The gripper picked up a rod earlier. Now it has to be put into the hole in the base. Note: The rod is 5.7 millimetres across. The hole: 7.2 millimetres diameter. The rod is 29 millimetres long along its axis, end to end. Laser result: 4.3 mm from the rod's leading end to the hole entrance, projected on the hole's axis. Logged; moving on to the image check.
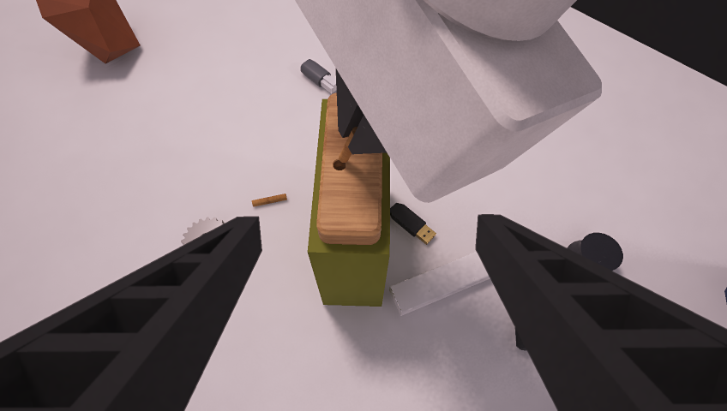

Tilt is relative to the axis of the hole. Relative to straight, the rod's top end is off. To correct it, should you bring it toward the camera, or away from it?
away

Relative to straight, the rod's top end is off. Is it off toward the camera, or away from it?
toward

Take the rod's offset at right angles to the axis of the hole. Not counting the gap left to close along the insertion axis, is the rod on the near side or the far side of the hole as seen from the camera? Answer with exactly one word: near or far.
far

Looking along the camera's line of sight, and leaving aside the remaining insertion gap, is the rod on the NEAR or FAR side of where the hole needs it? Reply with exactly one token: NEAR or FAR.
FAR
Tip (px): (343, 158)
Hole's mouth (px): (339, 164)
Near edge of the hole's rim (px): (340, 170)
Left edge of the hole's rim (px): (333, 165)
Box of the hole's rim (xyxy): [333, 159, 345, 170]
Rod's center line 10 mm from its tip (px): (348, 149)
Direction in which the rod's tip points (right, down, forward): [-0.29, 0.35, 0.89]
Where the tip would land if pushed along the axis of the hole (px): (343, 162)
